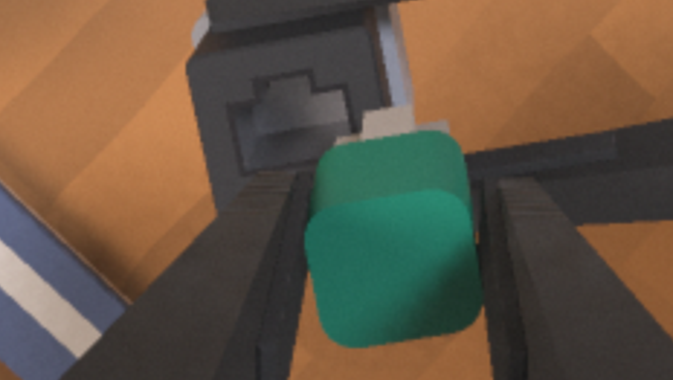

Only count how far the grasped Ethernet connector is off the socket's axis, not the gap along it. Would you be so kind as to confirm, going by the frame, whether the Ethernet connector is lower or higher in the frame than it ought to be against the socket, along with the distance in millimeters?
Lower, 1.7 mm
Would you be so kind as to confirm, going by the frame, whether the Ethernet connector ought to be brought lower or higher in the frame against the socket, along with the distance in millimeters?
Higher, 1.7 mm
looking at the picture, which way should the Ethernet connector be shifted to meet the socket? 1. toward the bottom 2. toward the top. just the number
2
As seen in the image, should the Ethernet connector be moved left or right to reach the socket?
Left
